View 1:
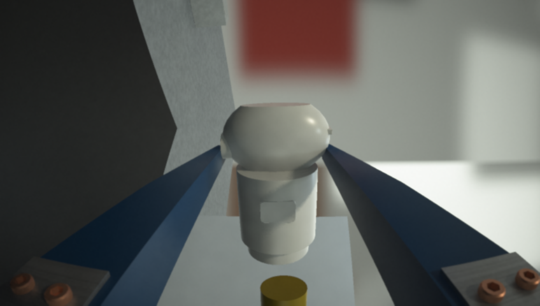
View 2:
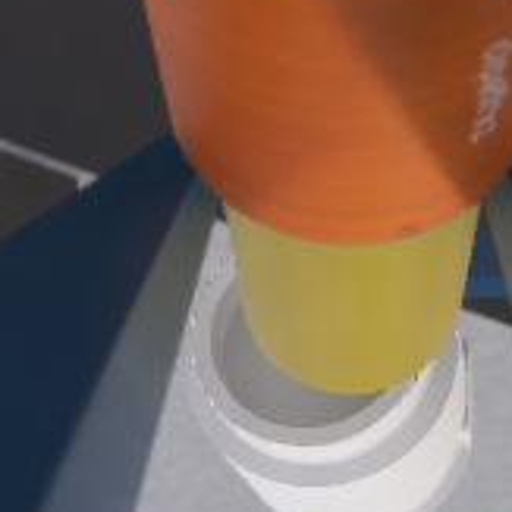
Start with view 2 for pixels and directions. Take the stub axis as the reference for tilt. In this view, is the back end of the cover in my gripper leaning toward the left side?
No
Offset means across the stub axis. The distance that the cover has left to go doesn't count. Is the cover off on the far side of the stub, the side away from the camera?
Yes
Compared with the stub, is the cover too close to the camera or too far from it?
Too far
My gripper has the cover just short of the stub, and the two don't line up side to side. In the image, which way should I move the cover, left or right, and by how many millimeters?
Right, 5.5 mm
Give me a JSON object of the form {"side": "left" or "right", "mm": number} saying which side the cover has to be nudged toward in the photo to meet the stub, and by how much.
{"side": "right", "mm": 5.5}
